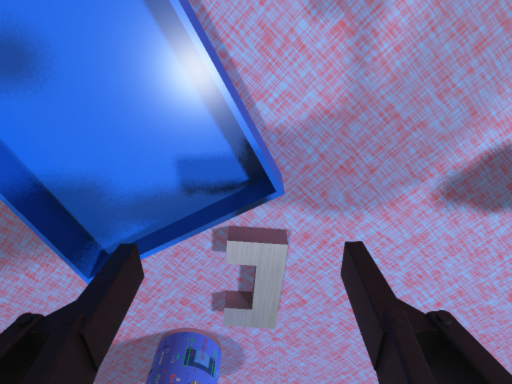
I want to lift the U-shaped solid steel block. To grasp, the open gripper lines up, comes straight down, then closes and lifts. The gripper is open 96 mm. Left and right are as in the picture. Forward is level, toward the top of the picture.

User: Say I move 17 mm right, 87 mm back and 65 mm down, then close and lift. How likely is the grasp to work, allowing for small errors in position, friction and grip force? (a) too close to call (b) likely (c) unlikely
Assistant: c

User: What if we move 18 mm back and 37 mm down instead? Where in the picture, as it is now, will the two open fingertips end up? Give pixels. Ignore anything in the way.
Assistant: [167, 244] and [323, 243]

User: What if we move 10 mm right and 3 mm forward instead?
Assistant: [161, 255] and [365, 254]
